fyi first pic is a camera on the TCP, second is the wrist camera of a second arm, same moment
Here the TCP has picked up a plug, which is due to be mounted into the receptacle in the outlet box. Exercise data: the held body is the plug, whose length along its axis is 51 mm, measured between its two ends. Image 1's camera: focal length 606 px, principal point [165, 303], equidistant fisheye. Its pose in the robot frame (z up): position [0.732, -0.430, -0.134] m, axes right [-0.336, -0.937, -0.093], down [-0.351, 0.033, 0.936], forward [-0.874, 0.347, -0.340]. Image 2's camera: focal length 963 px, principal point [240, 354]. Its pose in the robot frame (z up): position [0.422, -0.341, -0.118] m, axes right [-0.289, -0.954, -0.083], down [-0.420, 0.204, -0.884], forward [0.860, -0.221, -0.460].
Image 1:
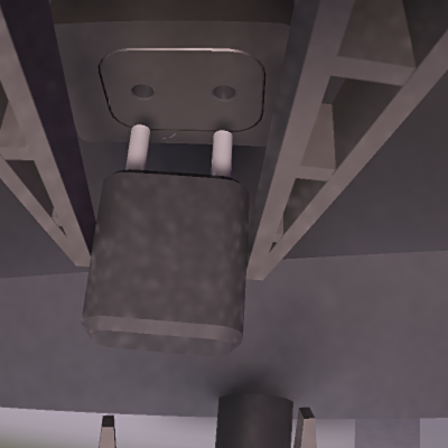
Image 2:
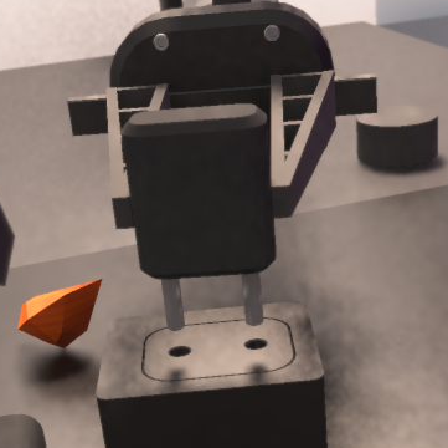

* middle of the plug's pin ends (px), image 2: [215, 325]
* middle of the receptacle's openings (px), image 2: [217, 347]
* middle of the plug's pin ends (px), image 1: [182, 131]
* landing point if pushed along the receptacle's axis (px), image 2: [218, 355]
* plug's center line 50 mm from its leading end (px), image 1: [161, 339]

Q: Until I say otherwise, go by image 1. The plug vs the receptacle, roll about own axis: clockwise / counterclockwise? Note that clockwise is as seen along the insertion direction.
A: clockwise

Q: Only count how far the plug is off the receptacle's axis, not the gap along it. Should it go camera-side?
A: Yes.

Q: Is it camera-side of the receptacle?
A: No.
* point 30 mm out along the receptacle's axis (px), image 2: [205, 233]
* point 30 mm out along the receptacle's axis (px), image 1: [171, 203]
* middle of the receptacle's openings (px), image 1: [183, 92]

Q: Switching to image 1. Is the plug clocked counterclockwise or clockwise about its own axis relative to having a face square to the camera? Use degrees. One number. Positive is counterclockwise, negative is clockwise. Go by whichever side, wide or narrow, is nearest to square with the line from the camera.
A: 3
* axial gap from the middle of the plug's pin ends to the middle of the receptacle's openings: 8 mm

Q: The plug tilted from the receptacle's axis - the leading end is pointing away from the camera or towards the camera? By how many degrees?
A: 0 degrees
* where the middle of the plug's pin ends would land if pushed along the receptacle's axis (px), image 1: [184, 104]
